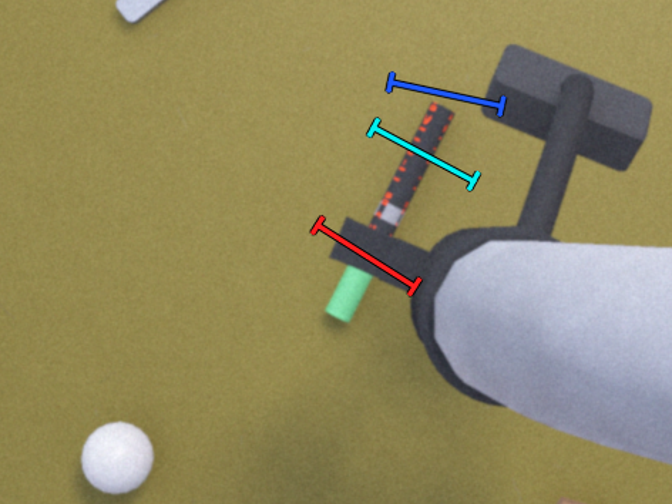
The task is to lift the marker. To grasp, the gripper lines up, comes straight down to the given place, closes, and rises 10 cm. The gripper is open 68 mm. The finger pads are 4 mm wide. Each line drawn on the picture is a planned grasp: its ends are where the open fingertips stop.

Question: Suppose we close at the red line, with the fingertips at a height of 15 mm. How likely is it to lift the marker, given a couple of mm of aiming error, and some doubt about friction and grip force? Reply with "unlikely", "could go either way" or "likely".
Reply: unlikely
